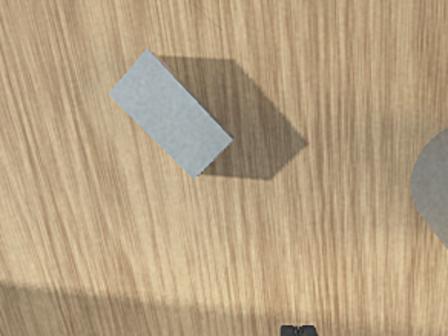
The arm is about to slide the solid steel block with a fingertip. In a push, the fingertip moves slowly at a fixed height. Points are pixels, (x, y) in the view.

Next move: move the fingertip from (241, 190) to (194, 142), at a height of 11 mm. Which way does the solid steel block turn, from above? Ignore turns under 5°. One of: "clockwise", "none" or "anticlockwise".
none
